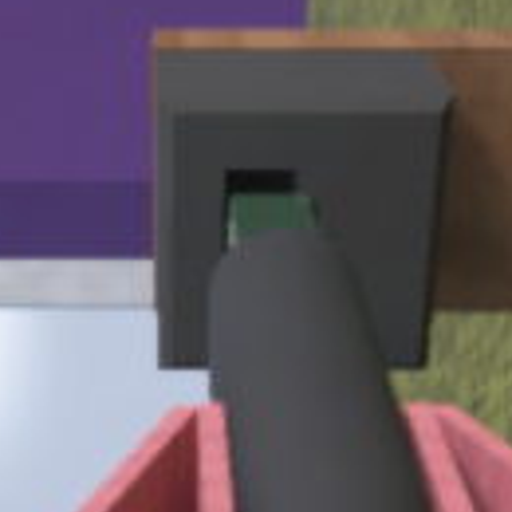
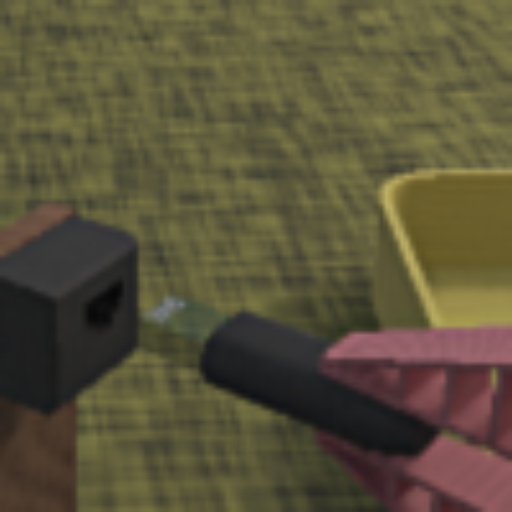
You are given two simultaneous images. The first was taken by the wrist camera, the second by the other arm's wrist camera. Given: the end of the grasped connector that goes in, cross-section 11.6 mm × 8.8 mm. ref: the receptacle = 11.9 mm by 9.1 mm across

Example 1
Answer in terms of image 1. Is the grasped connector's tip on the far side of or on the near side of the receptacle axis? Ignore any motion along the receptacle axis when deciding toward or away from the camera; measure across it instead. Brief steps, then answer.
Image 1: tip at [267, 255], receptacle at [258, 228]
Image 2: tip at [155, 319], receptacle at [103, 305]
Let g be the gap along the axis, d the offset away from image 1's camera, and s the offset to the right in image 1
s ≈ 0.3 mm
In image 1 it looks 2.5 mm out along the axis: 0.37 g + 0.93 d = 2.5
In image 2 it looks 10.0 mm out along the axis: 0.87 g - 0.34 d + 0.37 s = 10.0
Solving: g = 10.7 mm, d = -1.6 mm
So: near side

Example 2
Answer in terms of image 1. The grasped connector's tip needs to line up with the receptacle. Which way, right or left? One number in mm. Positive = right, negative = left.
-0.3
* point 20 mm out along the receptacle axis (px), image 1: [274, 317]
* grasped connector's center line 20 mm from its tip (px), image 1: [286, 357]
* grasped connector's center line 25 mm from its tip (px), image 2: [272, 364]
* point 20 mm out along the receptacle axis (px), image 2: [192, 339]
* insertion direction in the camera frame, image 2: [-0.72, -0.26, 0.65]
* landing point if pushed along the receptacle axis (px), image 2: [108, 302]
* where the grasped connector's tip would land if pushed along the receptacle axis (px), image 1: [259, 211]

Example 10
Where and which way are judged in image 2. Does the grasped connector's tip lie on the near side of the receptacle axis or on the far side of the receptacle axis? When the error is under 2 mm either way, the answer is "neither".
neither

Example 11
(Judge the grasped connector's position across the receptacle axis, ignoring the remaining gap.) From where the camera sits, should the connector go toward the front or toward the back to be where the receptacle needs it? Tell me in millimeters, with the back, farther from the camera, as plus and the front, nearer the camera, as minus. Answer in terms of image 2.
-1.4 mm
